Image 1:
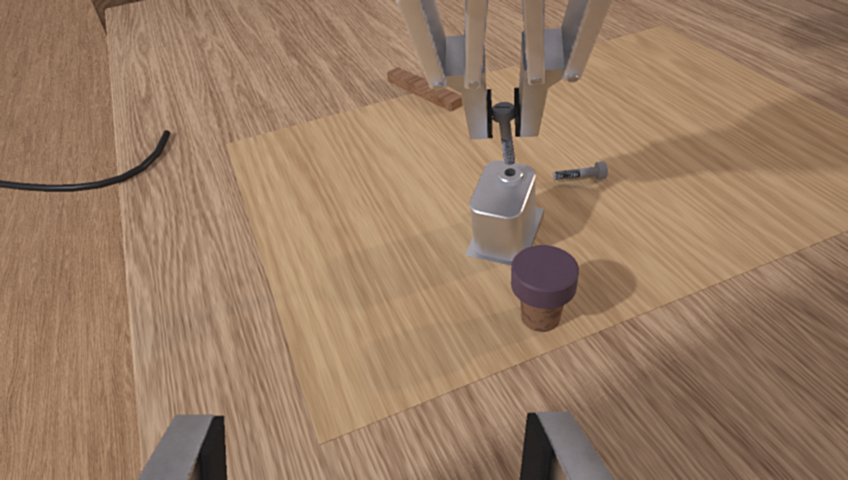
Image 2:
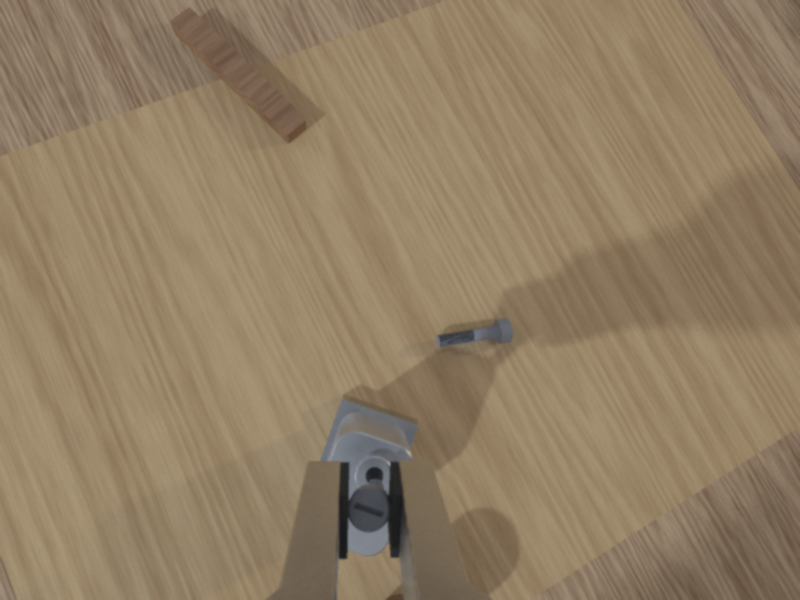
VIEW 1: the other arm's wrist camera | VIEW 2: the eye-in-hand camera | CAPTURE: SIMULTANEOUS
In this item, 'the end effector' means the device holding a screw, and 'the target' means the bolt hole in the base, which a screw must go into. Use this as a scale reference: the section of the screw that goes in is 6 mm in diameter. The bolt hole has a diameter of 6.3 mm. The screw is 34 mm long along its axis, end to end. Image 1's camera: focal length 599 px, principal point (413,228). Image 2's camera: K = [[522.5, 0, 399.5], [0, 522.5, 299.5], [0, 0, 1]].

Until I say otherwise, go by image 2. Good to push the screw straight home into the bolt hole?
Not yet. Tilt the screw's tail end 3° right and 9° away from the camera, pivoting on its tip. Shift the screw 0.1 cm toward the camera. Then guide it straight in.

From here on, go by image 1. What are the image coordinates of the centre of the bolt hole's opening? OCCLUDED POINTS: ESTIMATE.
(510,172)

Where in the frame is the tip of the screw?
(509,162)

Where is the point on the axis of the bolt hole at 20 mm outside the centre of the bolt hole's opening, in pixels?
(509,145)

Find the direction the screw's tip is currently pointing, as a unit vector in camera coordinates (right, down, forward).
[0.21, 0.73, 0.65]

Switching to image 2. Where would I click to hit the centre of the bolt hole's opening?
(374,476)

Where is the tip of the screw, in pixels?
(375,488)

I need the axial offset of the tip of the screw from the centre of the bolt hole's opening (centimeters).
0.9 cm

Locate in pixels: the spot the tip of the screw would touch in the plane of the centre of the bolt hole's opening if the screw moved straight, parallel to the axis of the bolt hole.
(374,479)

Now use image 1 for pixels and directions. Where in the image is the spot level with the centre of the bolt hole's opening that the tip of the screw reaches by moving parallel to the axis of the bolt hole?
(510,173)

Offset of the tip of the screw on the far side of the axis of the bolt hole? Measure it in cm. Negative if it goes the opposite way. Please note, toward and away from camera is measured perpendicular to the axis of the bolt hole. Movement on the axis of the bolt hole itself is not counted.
-0.1

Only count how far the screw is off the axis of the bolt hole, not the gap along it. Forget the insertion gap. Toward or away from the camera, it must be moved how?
Away from the camera
